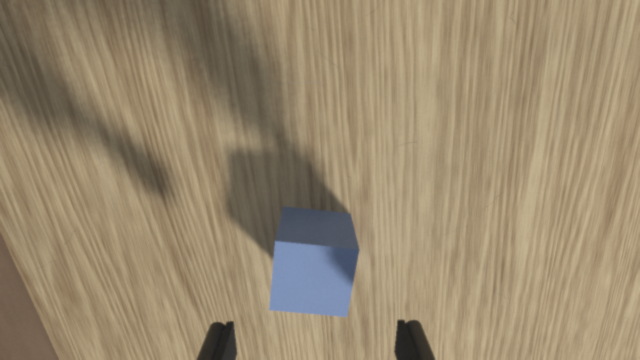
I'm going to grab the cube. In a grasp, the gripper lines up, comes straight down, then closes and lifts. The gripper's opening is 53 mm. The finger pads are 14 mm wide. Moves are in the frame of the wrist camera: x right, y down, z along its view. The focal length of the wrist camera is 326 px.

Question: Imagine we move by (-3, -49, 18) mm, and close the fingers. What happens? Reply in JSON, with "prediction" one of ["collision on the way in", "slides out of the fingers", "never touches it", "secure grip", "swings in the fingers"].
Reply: {"prediction": "never touches it"}
